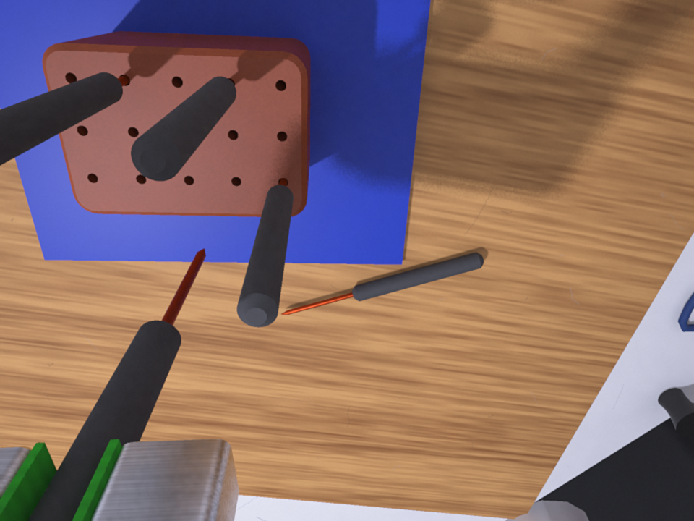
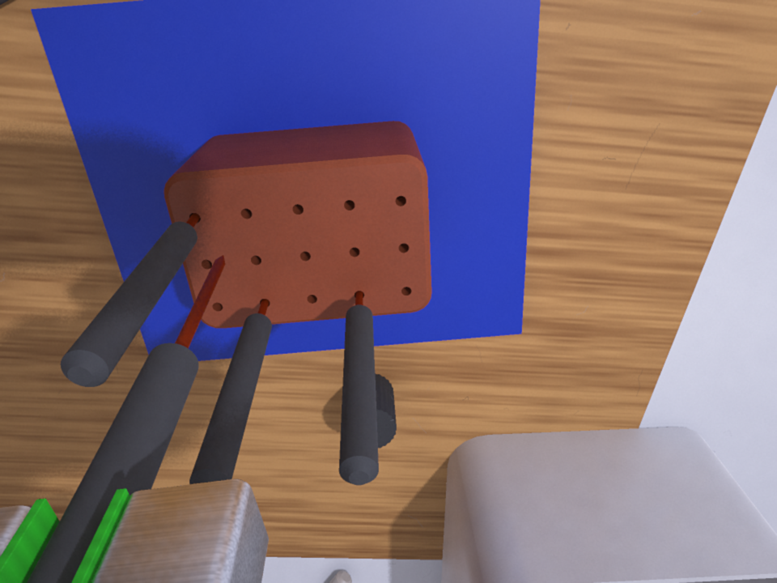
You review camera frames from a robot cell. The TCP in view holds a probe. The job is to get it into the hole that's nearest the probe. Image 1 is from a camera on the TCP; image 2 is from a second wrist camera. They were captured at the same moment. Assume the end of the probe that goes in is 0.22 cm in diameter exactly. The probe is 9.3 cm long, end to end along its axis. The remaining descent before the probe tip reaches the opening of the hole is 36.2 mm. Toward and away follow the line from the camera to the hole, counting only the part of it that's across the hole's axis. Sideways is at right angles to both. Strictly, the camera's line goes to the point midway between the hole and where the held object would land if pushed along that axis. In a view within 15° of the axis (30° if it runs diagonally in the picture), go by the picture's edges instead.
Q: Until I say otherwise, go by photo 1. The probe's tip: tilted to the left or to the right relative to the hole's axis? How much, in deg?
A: 1° right

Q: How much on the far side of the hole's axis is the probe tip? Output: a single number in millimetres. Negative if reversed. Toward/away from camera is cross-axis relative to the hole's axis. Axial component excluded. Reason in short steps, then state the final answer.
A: Photo 1: tip at (204, 248), hole at (236, 181)
Photo 2: tip at (223, 255), hole at (246, 213)
Let g be the gap along the axis, d the offset away from photo 1's camera, and s the offset to the right in photo 1
s ≈ -0.4 mm
In photo 1 it looks 17.8 mm out along the axis: 0.37 g + 0.93 d = 17.8
In photo 2 it looks 10.1 mm out along the axis: 0.4 g - 0.91 d + 0.15 s = 10.1
Solving: g = 36.2 mm, d = 4.7 mm
Answer: 4.7

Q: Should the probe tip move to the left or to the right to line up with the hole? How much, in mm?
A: 0.4 mm right

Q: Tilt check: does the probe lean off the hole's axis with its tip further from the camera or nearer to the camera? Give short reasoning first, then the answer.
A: If it were straight, the probe would be seen about 30° from end-on
It's seen about 29° from end-on
Its rear end leans 30 - 29 = 1° nearer to the camera, so its tip points further from the camera
Answer: further

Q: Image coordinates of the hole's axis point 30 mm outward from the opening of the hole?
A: (217, 222)

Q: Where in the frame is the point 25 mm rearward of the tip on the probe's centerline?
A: (176, 304)

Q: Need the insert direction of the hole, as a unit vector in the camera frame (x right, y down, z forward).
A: [-0.05, -0.48, 0.88]

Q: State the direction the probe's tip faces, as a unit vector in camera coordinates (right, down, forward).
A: [-0.04, -0.45, 0.89]

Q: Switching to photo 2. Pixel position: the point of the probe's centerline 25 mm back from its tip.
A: (192, 322)

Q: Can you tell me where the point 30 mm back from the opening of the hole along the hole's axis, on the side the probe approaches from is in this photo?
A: (222, 261)

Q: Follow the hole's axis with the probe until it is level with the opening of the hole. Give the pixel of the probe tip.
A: (252, 198)

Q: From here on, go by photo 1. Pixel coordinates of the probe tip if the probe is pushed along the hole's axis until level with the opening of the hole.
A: (229, 194)
